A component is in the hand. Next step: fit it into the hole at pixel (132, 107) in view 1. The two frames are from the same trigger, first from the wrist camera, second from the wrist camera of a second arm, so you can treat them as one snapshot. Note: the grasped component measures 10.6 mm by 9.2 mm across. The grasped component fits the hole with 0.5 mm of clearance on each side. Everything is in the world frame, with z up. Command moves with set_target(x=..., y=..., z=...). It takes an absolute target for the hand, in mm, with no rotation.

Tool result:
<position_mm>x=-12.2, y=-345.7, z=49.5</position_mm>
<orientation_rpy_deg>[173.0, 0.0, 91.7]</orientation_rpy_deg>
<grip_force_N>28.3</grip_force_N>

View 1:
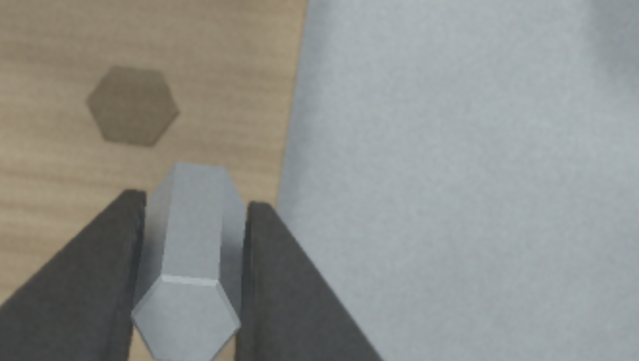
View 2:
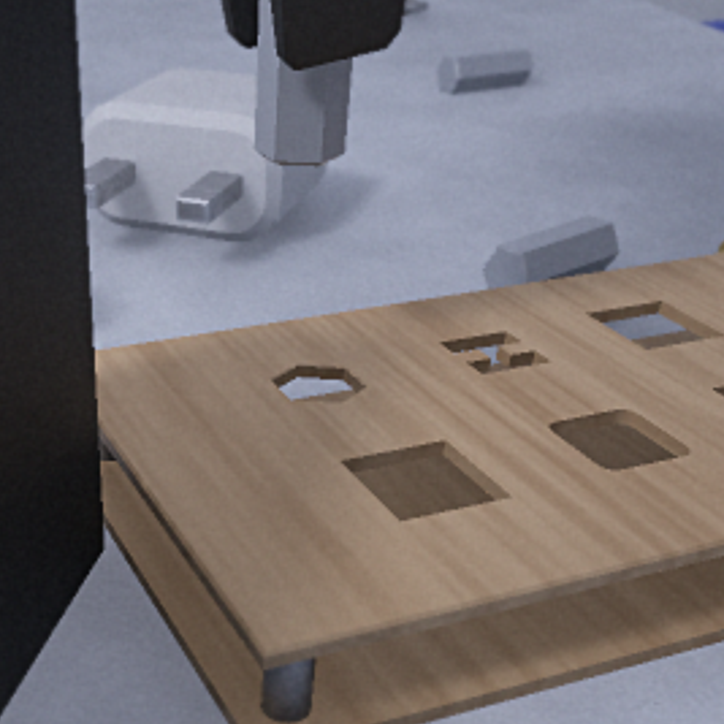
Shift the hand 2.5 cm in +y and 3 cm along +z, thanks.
set_target(x=-12.2, y=-320.7, z=79.5)
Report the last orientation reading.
[173.0, 0.0, 91.7]
